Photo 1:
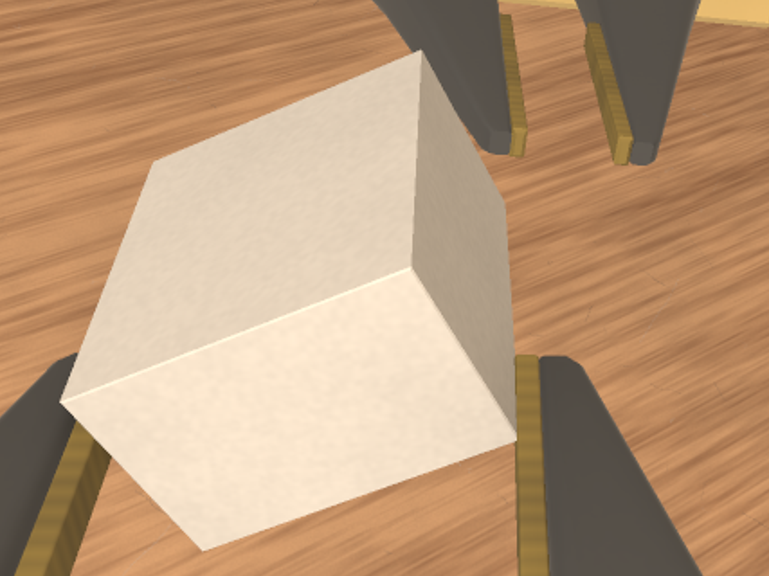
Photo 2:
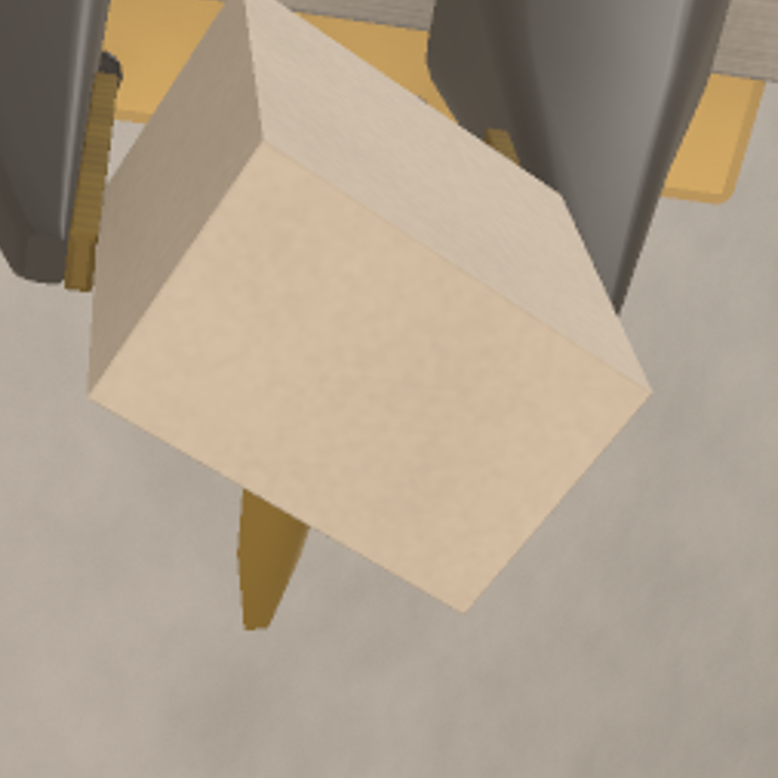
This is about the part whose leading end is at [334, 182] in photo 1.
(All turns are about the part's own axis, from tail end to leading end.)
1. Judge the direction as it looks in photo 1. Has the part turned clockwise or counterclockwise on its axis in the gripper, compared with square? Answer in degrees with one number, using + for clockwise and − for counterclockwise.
-26
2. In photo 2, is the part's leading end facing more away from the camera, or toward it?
toward
